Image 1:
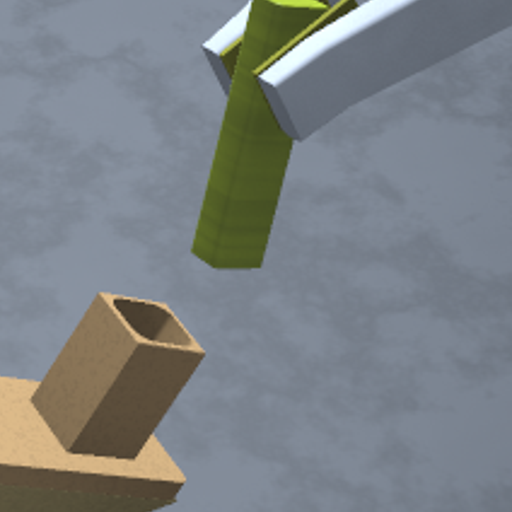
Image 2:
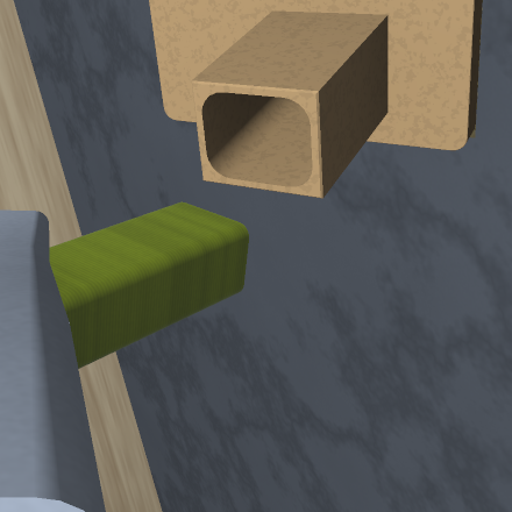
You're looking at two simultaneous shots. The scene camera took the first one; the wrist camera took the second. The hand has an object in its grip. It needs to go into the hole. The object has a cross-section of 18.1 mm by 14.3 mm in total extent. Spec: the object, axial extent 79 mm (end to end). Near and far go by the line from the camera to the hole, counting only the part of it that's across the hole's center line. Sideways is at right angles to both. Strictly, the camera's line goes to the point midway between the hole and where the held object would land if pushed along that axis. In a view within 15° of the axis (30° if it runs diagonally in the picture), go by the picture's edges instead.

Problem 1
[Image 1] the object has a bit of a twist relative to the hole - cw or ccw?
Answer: cw

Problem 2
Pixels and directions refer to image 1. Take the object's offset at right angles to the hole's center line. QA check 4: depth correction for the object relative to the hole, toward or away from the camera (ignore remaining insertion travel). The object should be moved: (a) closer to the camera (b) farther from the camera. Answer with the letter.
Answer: b

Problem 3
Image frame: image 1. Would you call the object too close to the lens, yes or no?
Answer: Yes

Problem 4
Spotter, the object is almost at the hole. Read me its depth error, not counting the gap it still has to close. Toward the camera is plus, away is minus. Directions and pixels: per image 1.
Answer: +2.2 mm

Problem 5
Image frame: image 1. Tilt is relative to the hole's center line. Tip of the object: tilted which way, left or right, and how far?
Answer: 18° to the right

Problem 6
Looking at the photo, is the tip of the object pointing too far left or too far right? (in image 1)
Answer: It's pointing too far right.

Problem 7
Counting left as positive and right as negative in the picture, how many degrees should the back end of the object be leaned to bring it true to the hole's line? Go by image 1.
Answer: -18°

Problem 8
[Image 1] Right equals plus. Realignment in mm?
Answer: -7.8 mm
